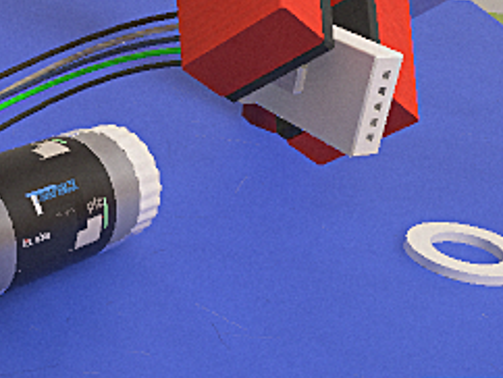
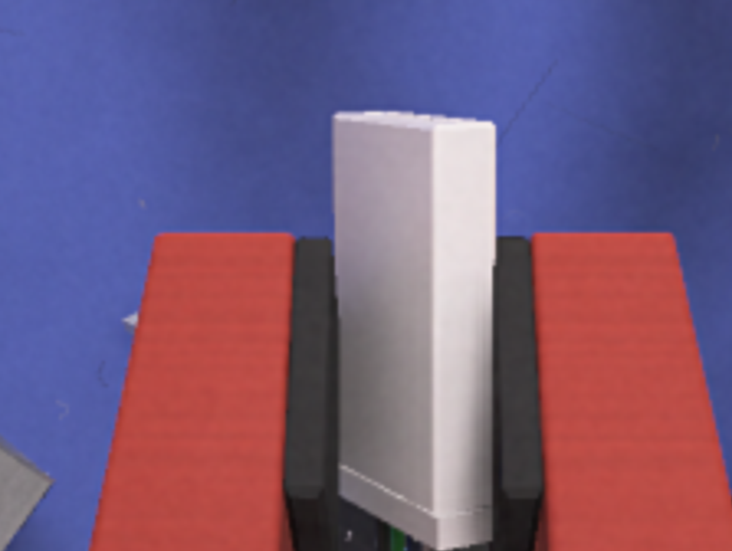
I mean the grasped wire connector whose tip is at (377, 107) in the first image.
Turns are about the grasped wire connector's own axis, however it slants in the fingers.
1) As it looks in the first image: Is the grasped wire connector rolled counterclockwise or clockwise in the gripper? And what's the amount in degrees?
counterclockwise, 31°
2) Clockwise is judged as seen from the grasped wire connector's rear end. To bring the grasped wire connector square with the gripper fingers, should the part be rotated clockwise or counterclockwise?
counterclockwise
